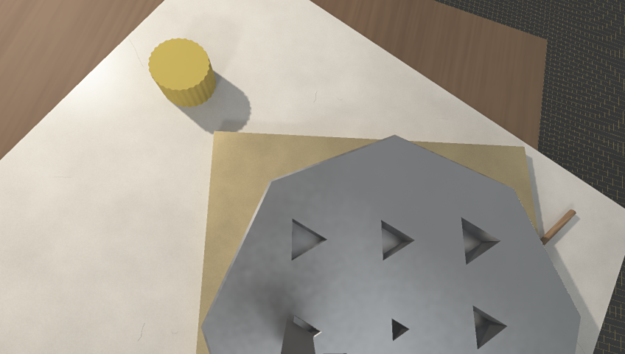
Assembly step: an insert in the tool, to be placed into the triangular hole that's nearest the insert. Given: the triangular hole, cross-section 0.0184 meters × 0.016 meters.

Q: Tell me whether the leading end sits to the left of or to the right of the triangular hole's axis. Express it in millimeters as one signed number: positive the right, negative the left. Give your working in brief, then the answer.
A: Leading end at (295, 334), triangular hole at (302, 332)
Gap along the axis ≈ 1.9 mm
Pushed straight in, it lands at (295, 333)
Its miss has a component of 7.8 px to the left
Scale that way ≈ 1.71 px/mm
Offset = 7.8 / 1.71 = 4.6 mm
Answer: -4.6
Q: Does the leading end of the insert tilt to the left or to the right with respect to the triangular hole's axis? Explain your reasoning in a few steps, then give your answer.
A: Leading end at (295, 334)
30 mm back along its center line: (294, 351)
If it were straight, that would be at (300, 350)
The difference has a component of 5.6 px to the left
At about 2.07 px/mm, that's 5.6 / 2.07 = 2.7 mm
Its tail end leans asin(2.7 / 30) = 5° that way, so its leading end points to the right
Answer: Right
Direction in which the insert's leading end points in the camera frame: [-0.04, 0.22, 0.97]
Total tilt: 5°
